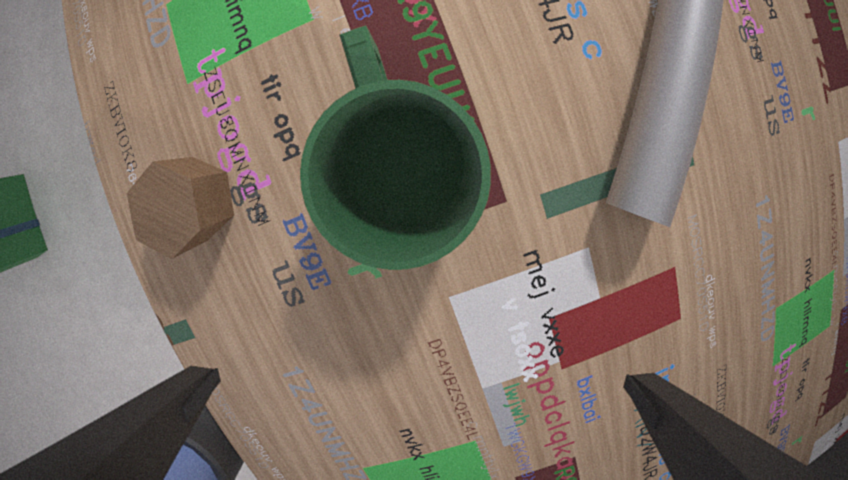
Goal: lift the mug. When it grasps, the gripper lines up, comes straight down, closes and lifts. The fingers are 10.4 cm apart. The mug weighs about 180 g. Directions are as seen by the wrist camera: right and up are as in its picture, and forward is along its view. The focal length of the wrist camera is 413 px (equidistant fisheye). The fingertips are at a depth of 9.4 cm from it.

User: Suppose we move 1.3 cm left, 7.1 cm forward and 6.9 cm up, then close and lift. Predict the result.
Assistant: It's held firmly, and lifts cleanly.

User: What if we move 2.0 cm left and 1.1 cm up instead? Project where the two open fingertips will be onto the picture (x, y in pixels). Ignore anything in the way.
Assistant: (155, 327) and (555, 345)

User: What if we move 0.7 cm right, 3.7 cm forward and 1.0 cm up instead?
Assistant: (287, 313) and (597, 315)

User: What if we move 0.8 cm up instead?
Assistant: (217, 344) and (627, 351)

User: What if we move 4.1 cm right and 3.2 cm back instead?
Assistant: (352, 449) and (814, 393)
